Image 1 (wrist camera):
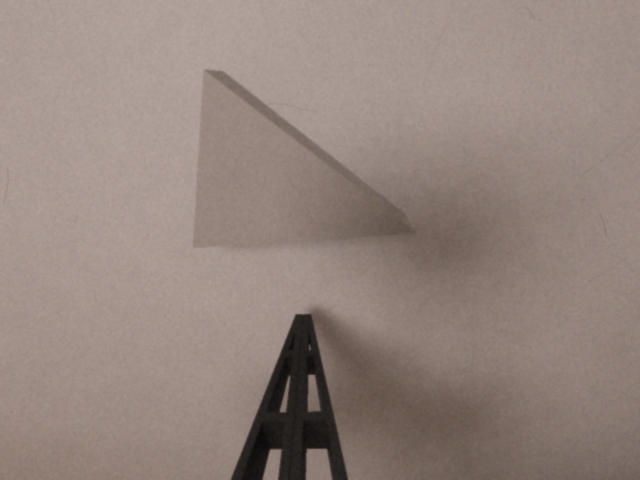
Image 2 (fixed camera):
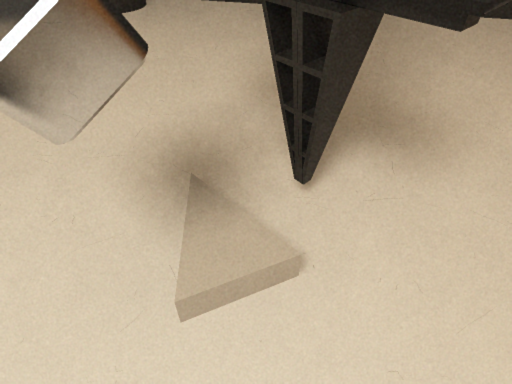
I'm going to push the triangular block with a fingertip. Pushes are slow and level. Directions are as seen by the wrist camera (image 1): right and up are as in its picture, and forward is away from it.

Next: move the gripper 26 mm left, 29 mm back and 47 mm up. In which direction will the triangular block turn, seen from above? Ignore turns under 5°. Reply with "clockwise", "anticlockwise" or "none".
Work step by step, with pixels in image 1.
The push goes from (303, 318) to (228, 212).
In image 1, it goes mostly up.
The center of mass is at (279, 186). Projected to the push's height, it's at (278, 190).
The push's line passes left of the center of mass.
Pushing up, left of the center of mass, turns it clockwise.
Answer: clockwise
